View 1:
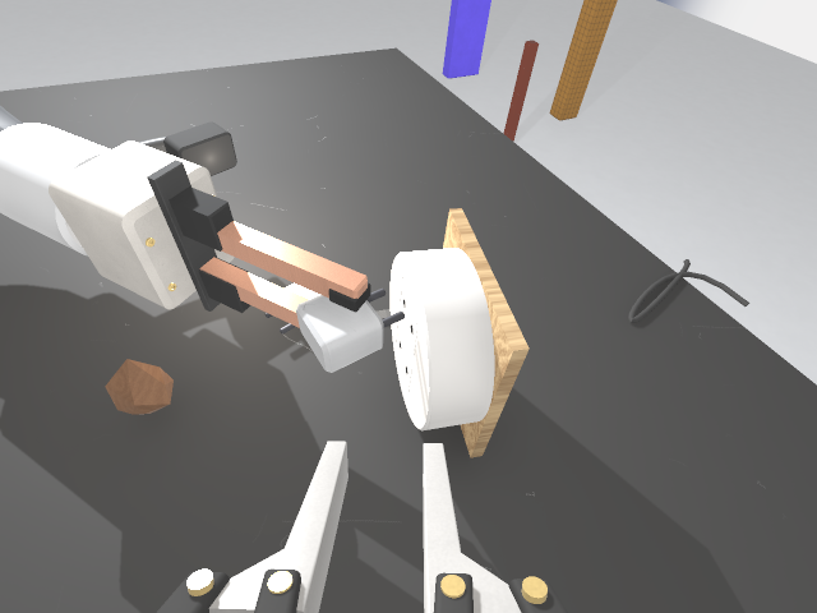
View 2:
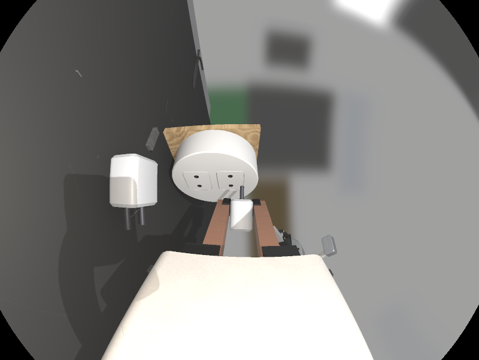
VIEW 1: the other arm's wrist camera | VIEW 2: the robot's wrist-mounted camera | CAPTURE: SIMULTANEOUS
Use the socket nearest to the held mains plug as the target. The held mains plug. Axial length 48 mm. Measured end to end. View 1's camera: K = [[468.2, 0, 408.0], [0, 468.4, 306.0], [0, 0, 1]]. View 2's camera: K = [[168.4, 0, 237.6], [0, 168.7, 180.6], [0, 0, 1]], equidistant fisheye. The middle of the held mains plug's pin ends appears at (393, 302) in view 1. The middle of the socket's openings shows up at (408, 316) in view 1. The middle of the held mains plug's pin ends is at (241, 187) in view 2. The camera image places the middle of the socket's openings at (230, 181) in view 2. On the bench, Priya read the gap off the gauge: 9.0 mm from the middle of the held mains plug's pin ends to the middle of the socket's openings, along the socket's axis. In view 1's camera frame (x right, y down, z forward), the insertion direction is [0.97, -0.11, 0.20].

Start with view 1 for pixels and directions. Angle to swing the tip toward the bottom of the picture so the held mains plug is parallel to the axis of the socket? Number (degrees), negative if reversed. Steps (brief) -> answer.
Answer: Tip at (393, 302)
30 mm back along its center line: (342, 325)
If it were straight, that would be at (336, 308)
The difference has a component of 17.4 px toward the bottom of the picture
At about 1.96 px/mm, that's 17.4 / 1.96 = 8.9 mm
Its rear end leans asin(8.9 / 30) = 17° that way, so its tip points toward the top of the picture
=> 17

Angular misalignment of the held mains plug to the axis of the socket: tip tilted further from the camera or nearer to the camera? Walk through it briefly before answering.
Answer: If it were straight, the held mains plug would be seen about 80° from end-on
It's seen about 69° from end-on
Its rear end leans 80 - 69 = 11° nearer to the camera, so its tip points further from the camera
=> further

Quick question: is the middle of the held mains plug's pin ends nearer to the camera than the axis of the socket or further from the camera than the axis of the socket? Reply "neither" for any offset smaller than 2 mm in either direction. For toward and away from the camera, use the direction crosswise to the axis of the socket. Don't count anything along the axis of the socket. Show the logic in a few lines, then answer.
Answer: View 1: tip at (393, 302), socket at (408, 316)
View 2: tip at (241, 187), socket at (230, 181)
Let g be the gap along the axis, d the offset away from view 1's camera, and s the offset downward in view 1
s ≈ -8.2 mm
In view 1 it looks 6.8 mm out along the axis: 0.98 g + 0.2 d = 6.8
In view 2 it looks 12.8 mm across the axis (right is positive): -0.78 d - 0.62 s = 12.8
Solving: g = 9.0 mm, d = -9.9 mm
=> nearer

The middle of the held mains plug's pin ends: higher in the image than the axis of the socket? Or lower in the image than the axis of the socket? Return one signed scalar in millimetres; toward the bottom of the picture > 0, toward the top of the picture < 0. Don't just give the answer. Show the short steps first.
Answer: Tip at (393, 302), socket at (408, 316)
Gap along the axis ≈ 9.0 mm
Pushed straight in, it lands at (410, 301)
Its miss has a component of 15.1 px toward the top of the picture
Scale that way ≈ 1.84 px/mm
Offset = 15.1 / 1.84 = 8.2 mm
=> -8.2

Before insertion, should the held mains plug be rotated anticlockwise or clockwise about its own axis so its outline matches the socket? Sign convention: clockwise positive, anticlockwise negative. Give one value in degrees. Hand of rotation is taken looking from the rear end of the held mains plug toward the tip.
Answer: 0
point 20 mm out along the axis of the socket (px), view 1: (372, 320)
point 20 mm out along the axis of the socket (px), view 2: (230, 196)
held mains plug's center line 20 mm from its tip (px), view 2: (241, 205)
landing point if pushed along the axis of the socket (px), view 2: (241, 181)
